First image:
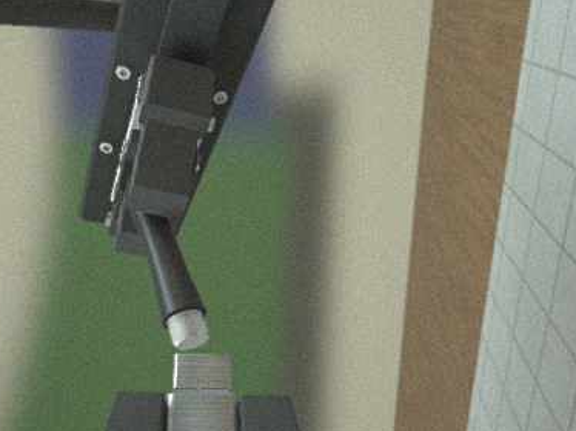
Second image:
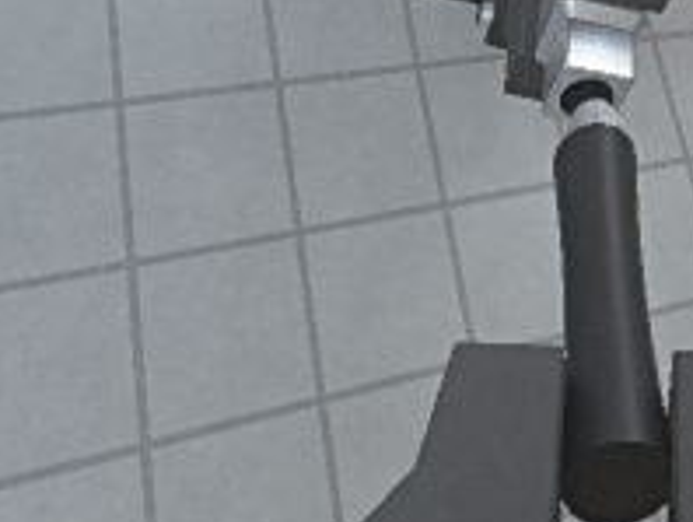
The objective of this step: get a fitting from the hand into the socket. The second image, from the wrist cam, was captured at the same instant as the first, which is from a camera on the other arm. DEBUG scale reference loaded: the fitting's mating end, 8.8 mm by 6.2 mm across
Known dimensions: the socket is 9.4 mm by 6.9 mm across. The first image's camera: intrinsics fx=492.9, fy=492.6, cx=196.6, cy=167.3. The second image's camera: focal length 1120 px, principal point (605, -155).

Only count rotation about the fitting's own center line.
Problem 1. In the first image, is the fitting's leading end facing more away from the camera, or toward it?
Toward
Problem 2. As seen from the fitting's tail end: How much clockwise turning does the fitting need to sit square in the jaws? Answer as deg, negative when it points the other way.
-15.2
